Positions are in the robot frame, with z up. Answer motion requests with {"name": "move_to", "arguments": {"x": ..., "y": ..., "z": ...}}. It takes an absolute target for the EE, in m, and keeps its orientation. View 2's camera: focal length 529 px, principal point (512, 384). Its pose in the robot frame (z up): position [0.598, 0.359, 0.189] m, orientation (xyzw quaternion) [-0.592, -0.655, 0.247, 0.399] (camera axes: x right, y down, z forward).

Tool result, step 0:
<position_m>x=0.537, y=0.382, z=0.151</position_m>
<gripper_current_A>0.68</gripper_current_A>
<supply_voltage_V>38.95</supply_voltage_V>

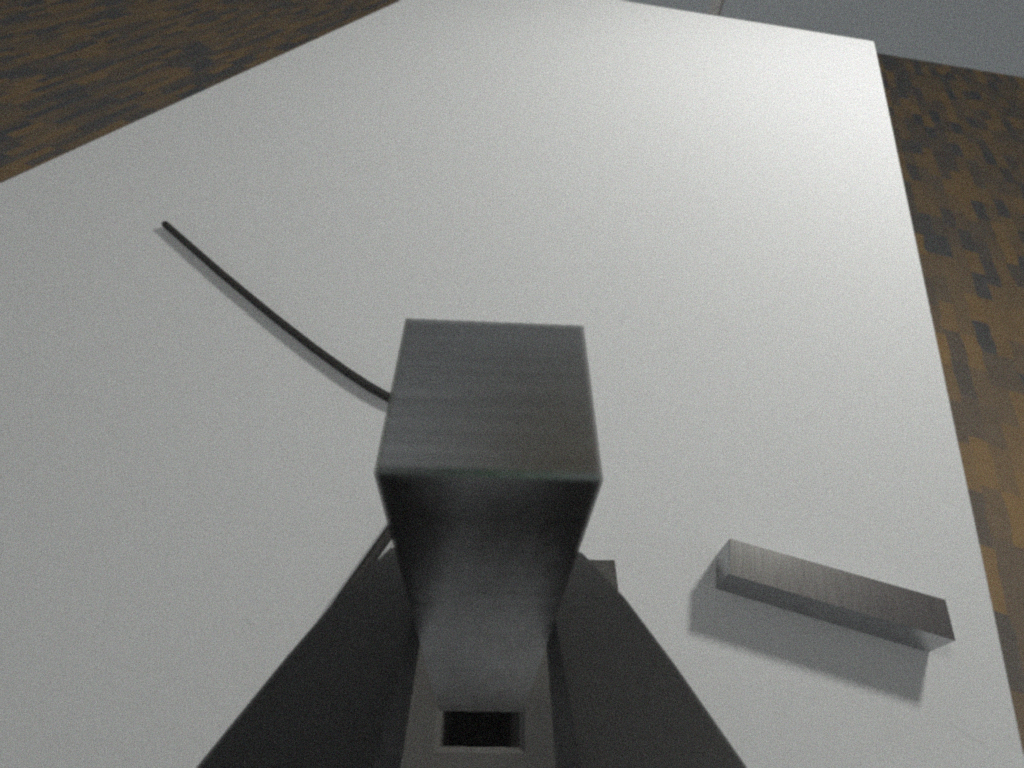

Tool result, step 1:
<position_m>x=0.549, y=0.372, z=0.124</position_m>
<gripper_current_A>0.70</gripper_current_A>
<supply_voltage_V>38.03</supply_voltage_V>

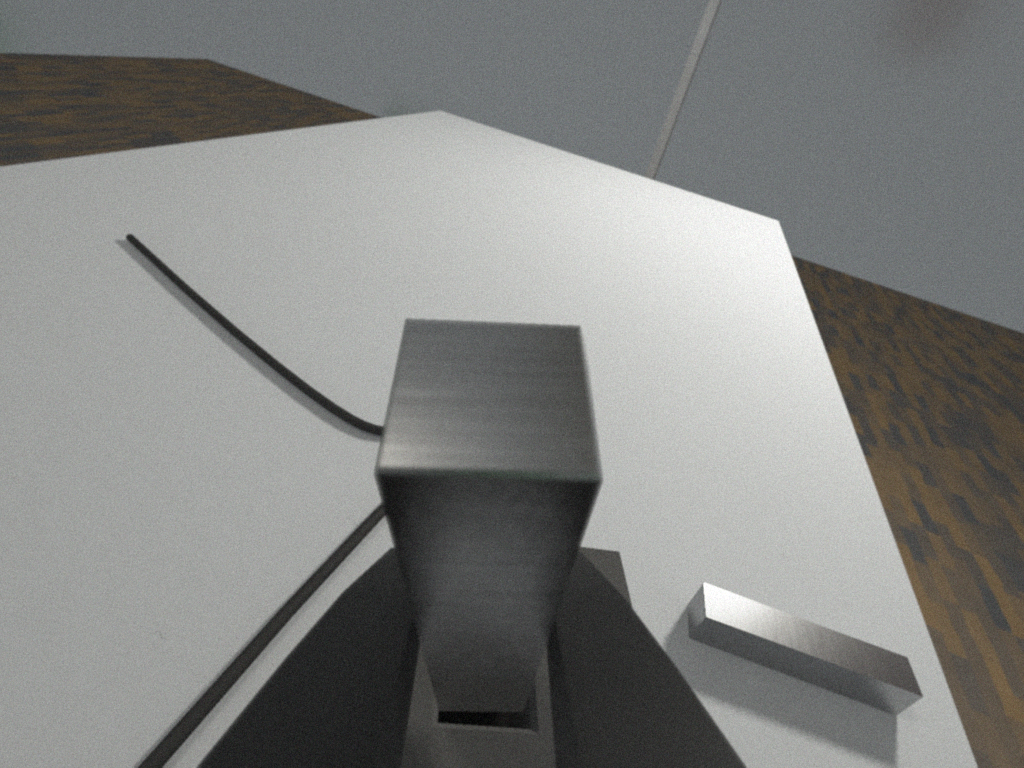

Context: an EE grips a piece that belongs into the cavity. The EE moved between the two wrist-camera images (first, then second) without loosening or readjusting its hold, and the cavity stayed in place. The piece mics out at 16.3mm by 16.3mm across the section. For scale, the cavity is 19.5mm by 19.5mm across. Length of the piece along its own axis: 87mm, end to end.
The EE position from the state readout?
x=0.549, y=0.372, z=0.124
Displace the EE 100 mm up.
{"name": "move_to", "arguments": {"x": 0.549, "y": 0.372, "z": 0.224}}
